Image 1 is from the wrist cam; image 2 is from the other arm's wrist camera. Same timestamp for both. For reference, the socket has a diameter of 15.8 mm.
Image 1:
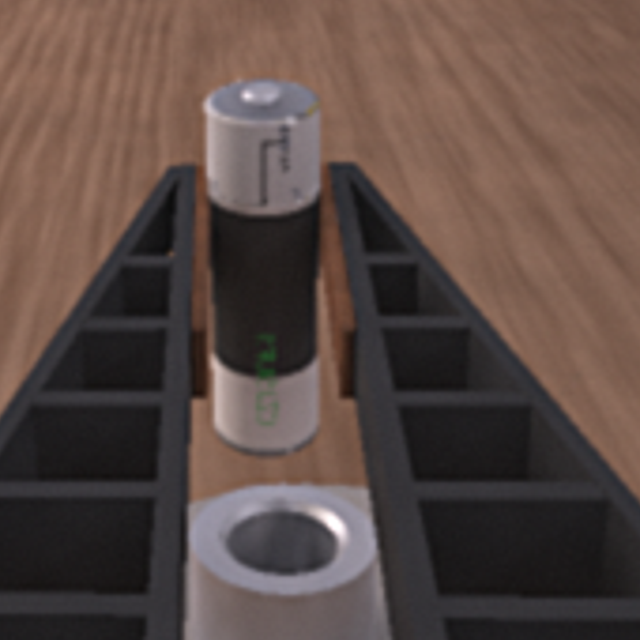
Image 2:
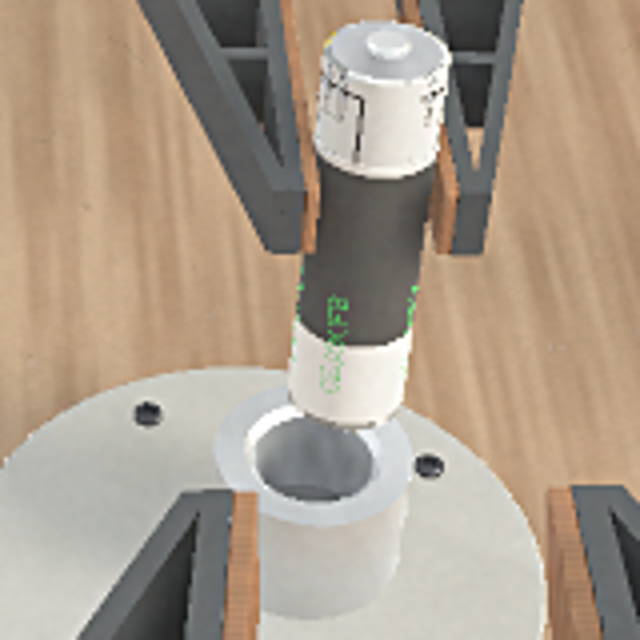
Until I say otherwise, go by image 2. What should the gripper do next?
Swing the grasped cell's rear end 6 degrees closer to the camera, pivoting on its lower end. Move the grasped cell 3 mm left and 4 mm farther from the camera. Then slide it straight in.
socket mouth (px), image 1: (283, 535)
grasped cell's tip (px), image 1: (266, 427)
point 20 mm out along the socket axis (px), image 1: (282, 408)
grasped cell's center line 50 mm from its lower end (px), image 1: (262, 99)
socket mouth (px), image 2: (314, 453)
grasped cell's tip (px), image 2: (344, 397)
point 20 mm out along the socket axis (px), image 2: (329, 341)
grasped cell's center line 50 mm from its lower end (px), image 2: (387, 50)
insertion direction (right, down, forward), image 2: [-0.05, 0.72, 0.70]
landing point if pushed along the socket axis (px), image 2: (332, 477)
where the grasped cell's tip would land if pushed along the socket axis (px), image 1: (267, 517)
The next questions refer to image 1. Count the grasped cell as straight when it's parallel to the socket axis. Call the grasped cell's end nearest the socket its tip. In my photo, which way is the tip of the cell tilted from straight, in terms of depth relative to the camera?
Away from the camera
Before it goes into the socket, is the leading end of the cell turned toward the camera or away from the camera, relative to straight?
away
